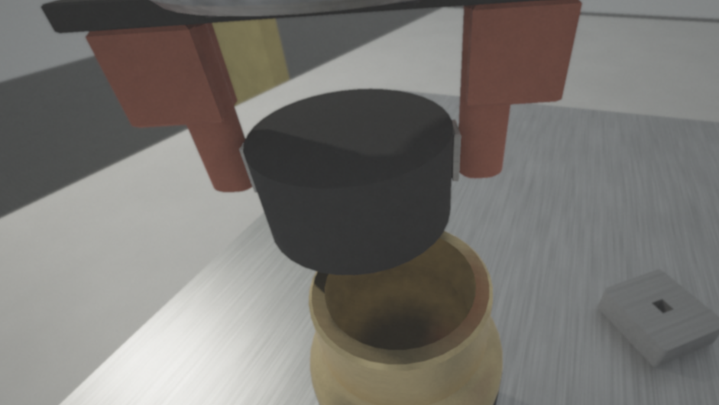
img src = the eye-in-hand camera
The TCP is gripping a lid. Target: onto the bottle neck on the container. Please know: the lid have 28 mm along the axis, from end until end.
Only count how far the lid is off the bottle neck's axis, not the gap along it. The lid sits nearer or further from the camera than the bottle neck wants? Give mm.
Further, 25.0 mm.
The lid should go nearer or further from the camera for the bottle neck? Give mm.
Nearer, 25.0 mm.
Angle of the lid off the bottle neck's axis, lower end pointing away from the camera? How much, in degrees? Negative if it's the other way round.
0
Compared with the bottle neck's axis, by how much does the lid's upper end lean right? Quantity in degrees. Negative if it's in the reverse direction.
0
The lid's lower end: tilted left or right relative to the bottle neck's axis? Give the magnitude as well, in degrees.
0°
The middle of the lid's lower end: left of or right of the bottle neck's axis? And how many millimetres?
Left, 8.8 mm
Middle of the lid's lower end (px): (361, 207)
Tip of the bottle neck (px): (399, 280)
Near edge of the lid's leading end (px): (366, 274)
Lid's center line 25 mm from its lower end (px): (350, 139)
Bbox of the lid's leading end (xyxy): [271, 161, 450, 275]
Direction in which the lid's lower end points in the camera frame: [0.06, 0.79, 0.60]
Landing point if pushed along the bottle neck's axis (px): (364, 227)
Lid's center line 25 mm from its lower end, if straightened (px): (350, 138)
